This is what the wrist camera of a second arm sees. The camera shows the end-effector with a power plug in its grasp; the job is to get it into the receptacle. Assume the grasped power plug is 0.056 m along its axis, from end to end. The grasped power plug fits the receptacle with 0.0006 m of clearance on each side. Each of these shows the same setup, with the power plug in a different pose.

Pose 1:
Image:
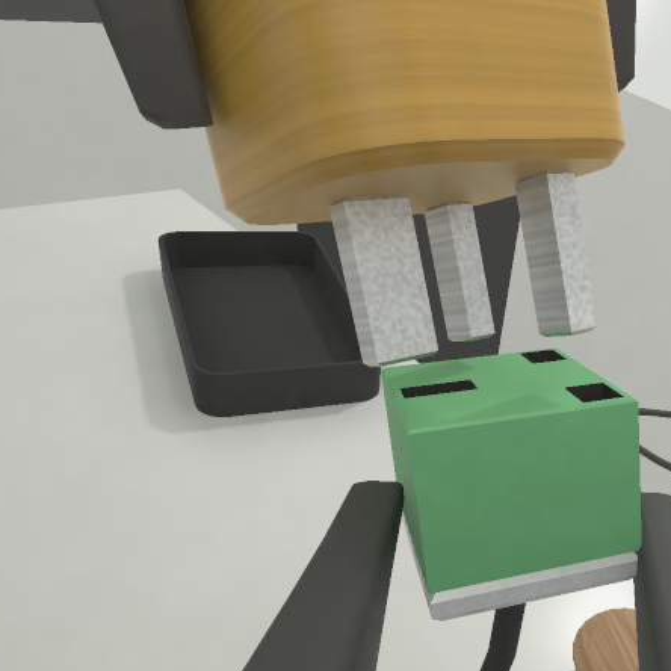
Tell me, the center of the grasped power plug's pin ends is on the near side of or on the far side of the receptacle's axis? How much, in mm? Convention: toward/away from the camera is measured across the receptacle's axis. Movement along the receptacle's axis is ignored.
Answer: 1.2 mm to the near side

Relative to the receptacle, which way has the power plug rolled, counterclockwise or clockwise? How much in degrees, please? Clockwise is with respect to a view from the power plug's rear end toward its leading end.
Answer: 22° counterclockwise

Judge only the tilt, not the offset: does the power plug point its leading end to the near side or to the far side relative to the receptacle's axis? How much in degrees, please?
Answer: 7° to the near side
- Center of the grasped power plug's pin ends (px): (455, 349)

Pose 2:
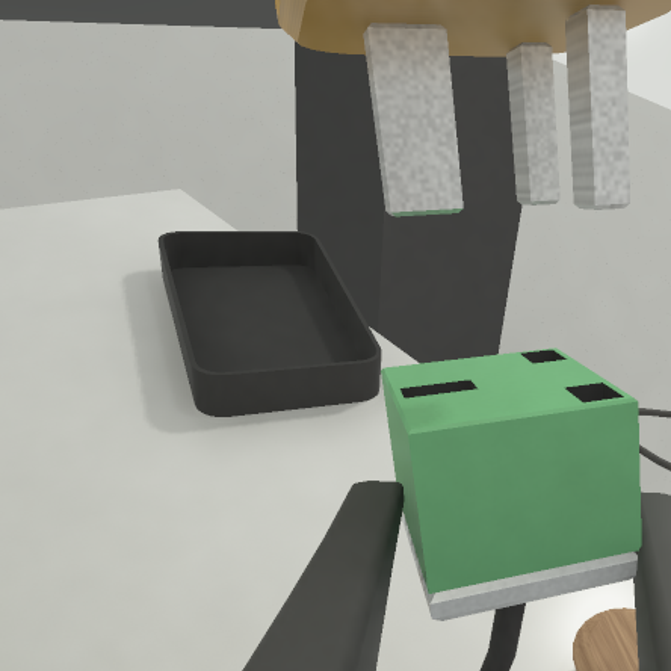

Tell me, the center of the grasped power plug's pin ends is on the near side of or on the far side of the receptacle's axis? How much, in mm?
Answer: 4.2 mm to the near side

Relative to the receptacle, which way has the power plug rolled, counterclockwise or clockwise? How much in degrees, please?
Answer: 2° counterclockwise

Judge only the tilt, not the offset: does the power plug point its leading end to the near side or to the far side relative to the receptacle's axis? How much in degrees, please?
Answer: 0°
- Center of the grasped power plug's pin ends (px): (489, 210)

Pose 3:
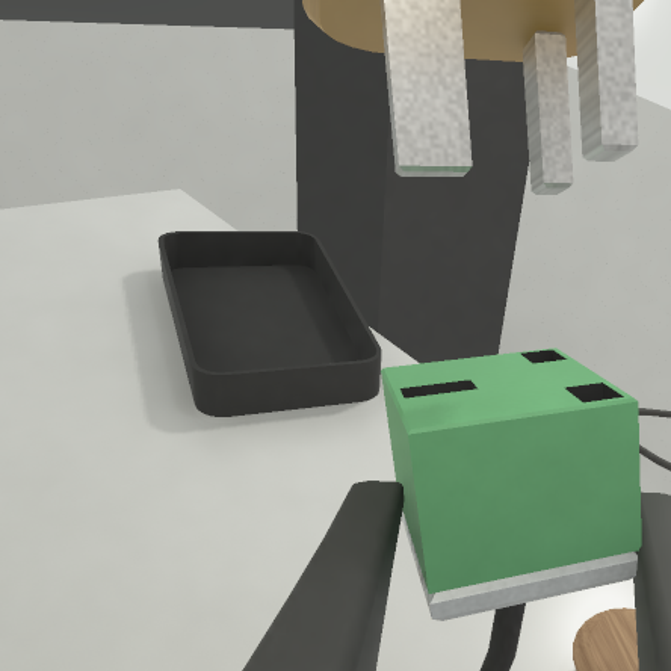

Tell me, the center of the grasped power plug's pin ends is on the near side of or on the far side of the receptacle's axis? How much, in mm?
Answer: 3.4 mm to the near side

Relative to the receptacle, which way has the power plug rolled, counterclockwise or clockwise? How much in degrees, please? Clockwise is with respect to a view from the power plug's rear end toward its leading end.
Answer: 0°

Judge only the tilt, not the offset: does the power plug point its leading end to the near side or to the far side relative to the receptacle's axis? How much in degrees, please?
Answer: 10° to the near side
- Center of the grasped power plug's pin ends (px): (499, 174)

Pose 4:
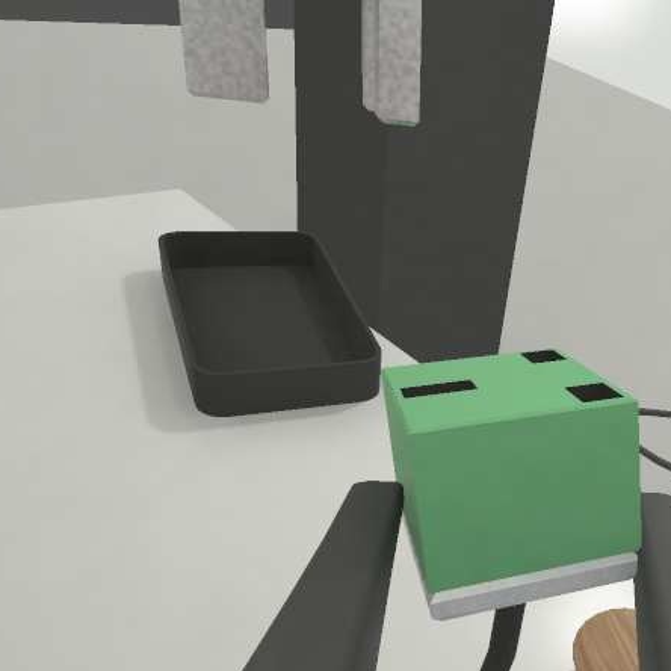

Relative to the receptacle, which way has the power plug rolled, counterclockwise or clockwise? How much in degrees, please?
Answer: 1° clockwise

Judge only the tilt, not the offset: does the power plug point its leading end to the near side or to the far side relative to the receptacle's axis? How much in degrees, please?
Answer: 7° to the far side
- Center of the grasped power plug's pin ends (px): (301, 107)

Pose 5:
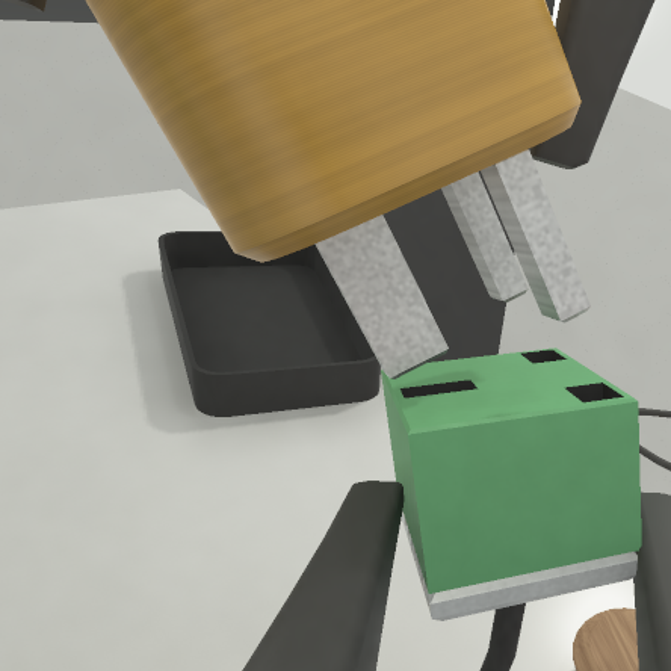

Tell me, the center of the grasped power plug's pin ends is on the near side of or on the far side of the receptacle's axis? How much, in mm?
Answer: 0.5 mm to the near side

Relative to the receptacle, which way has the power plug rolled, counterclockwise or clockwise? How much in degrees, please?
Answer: 4° counterclockwise

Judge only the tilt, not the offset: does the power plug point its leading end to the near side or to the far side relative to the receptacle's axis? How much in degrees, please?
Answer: 4° to the far side
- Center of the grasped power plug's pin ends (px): (471, 337)

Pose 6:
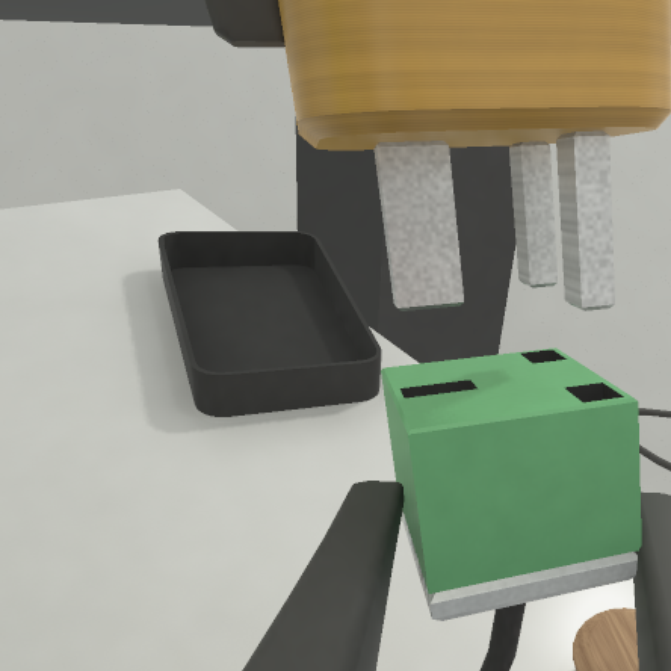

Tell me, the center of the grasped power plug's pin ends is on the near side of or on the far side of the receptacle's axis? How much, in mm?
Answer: 0.0 mm

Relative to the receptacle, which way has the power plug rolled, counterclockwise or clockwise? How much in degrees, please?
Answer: 0°

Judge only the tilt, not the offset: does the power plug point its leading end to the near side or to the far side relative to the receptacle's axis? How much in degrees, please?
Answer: 0°
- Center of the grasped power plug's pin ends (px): (489, 301)
